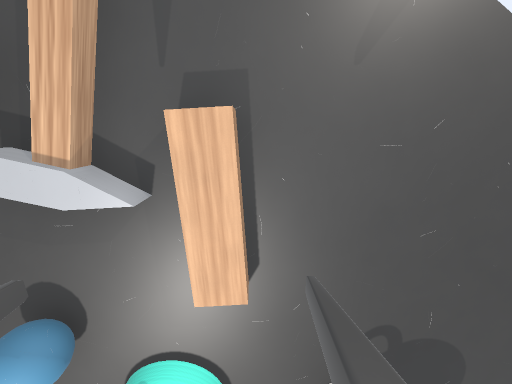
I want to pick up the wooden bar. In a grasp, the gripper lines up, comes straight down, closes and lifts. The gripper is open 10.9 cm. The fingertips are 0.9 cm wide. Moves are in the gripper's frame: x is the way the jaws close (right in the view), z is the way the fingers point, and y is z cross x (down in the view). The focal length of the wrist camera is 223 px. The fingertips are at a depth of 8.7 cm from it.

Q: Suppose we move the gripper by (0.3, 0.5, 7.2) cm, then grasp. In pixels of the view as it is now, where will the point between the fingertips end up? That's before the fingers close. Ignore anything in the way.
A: (210, 223)

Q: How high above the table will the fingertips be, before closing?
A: 3.3 cm

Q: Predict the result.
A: The fingers miss it, and close on air.
